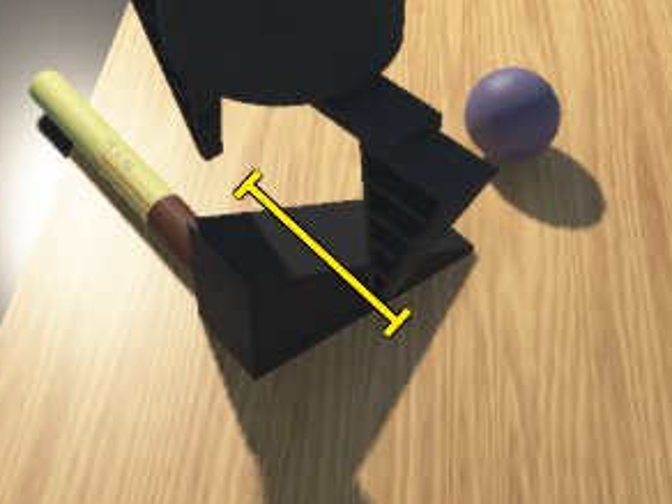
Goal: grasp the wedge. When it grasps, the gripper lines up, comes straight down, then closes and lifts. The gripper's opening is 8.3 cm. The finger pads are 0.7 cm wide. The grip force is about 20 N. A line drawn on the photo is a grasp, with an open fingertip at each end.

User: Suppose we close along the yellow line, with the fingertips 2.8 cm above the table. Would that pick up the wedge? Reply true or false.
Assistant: true
